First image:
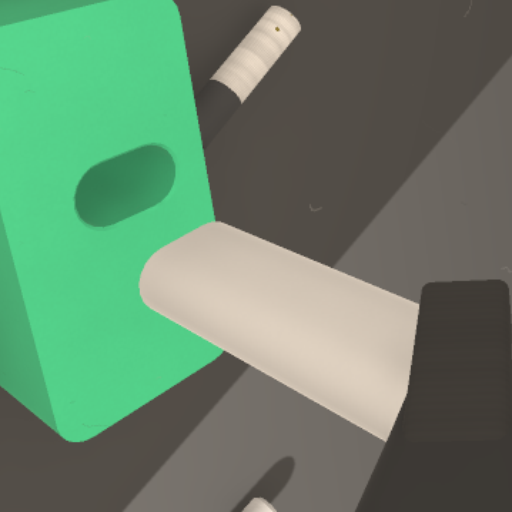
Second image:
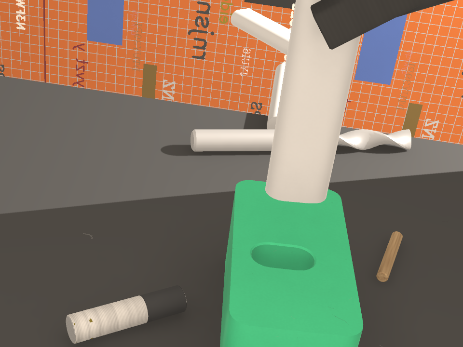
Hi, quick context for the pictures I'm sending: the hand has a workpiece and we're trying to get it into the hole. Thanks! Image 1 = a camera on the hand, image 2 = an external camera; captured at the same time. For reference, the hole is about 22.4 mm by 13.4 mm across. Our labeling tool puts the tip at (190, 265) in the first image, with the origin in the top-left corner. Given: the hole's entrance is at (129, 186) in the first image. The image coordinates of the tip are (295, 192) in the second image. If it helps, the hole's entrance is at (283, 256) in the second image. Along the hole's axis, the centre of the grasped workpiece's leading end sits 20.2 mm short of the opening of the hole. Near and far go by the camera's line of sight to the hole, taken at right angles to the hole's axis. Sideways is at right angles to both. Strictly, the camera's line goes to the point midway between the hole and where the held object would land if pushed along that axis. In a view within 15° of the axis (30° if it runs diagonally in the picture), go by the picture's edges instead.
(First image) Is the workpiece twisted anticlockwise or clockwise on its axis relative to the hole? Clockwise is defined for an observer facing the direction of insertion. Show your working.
Across its tip, its midline runs from (140, 293) to (235, 238)
Matched to the hole, that would run from (140, 291) to (235, 241)
So it's rolled about 3° anticlockwise
Final answer: anticlockwise

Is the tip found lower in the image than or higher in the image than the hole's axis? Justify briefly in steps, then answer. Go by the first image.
Tip at (190, 265), hole at (129, 186)
Gap along the axis ≈ 20.2 mm
Pushed straight in, it lands at (131, 236)
Its miss has a component of 45.3 px toward the bottom of the picture
Scale that way ≈ 5.13 px/mm
Offset = 45.3 / 5.13 = 8.8 mm
Final answer: lower

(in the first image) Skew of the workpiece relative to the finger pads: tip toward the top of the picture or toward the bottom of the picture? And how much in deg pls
0 degrees

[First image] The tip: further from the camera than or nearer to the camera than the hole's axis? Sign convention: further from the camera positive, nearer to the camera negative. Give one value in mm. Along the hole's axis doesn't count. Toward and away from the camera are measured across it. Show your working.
The first image: tip at (190, 265), hole at (129, 186)
The second image: tip at (295, 192), hole at (283, 256)
Let g be the gap along the axis, d the offset away from the first image's camera, and s the offset downward in the first image
s ≈ 8.8 mm
In the first image it looks 16.4 mm out along the axis: 0.57 g + 0.82 d - 0.03 s = 16.4
In the second image it looks 22.7 mm out along the axis: 0.81 g + 0.35 d + 0.48 s = 22.7
Solving: g = 20.1 mm, d = 6.4 mm
Final answer: 6.4
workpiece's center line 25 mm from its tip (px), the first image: (276, 306)
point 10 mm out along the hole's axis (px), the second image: (287, 232)
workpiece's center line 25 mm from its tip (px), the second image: (307, 129)
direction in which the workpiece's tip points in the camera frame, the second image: [-0.11, 0.85, 0.51]
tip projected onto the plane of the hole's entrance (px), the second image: (287, 238)
